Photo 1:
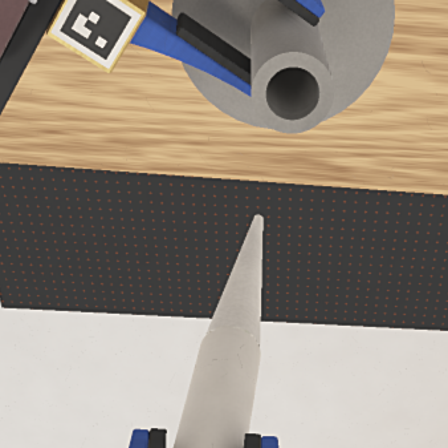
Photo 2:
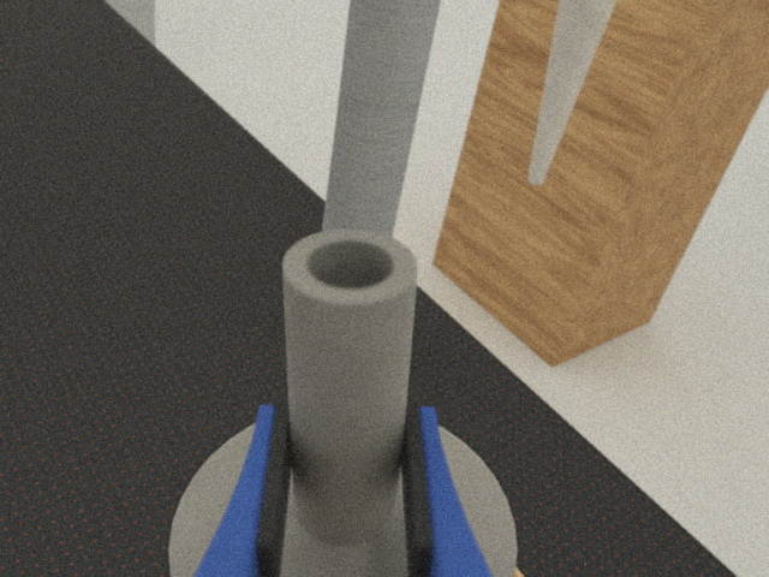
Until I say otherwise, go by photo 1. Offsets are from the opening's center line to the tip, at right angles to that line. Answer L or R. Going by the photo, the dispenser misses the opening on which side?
L

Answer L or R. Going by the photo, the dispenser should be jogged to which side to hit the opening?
R

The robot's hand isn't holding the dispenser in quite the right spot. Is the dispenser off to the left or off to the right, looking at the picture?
It's off to the left.

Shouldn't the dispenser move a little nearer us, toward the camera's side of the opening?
Yes

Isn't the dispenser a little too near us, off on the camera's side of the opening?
No

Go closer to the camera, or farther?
Closer.

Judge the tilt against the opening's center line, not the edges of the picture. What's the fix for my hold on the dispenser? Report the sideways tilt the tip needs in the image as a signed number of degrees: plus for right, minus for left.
-6°

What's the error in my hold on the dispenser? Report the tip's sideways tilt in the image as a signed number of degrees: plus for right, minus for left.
6°

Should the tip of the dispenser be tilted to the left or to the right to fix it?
The tip should be tilted to the left.
